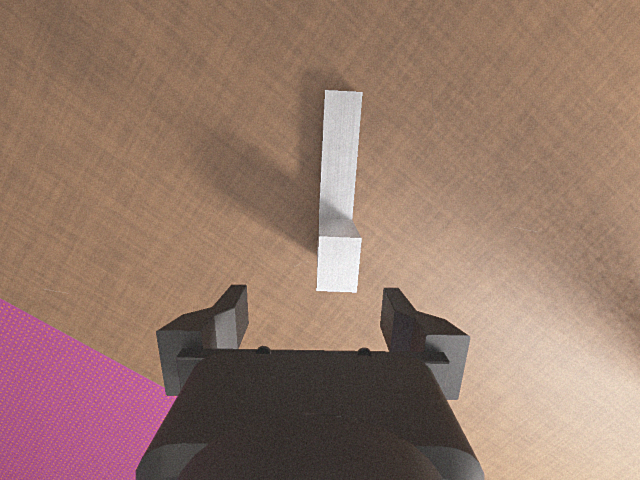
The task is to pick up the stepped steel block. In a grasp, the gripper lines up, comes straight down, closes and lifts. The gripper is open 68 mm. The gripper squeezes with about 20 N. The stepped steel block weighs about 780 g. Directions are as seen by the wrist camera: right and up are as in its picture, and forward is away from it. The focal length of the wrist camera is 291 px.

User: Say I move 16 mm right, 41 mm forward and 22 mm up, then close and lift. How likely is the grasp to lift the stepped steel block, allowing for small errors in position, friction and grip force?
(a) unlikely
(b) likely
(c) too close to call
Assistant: b

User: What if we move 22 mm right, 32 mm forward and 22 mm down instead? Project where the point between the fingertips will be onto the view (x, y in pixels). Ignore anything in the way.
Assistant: (351, 329)

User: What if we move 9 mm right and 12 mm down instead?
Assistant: (333, 330)

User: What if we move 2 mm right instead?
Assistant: (318, 306)

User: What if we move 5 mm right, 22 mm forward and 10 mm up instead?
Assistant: (323, 281)

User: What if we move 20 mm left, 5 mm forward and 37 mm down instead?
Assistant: (276, 373)

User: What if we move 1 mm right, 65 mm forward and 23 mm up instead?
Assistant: (318, 254)

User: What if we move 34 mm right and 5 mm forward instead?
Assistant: (379, 304)

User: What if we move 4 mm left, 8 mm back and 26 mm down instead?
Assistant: (305, 363)
